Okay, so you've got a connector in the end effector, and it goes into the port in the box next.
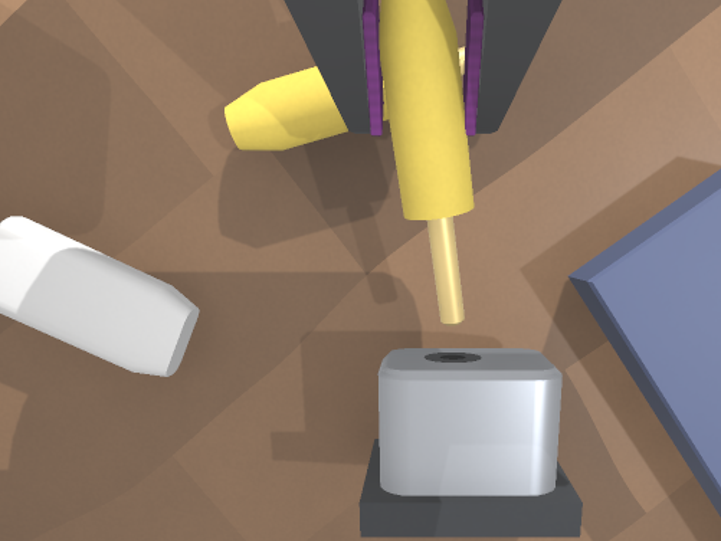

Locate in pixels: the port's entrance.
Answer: (452, 357)
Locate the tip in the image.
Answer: (453, 322)
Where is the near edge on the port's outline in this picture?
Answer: (452, 359)
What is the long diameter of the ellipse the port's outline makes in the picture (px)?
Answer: 26
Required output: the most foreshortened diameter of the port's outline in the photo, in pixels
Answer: 5
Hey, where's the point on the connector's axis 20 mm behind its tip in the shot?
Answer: (437, 197)
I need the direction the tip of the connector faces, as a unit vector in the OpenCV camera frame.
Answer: [0.14, 0.86, 0.49]
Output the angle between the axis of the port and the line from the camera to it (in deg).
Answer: 80
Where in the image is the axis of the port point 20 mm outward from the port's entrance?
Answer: (454, 234)
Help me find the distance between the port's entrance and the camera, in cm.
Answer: 11.1 cm
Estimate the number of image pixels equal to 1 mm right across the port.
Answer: 5.9
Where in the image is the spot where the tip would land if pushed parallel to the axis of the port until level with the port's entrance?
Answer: (452, 359)
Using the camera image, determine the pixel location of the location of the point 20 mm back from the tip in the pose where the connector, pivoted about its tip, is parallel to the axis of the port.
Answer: (454, 194)
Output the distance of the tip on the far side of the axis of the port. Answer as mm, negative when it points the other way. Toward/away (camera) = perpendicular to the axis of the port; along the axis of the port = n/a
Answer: -1.6
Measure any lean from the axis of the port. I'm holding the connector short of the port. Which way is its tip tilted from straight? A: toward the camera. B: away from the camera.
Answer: B
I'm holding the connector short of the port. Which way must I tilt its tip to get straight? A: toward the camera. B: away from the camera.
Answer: A
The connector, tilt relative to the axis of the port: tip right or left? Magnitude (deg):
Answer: 8 degrees right
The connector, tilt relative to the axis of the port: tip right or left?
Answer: right
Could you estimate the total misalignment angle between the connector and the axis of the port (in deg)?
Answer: 15
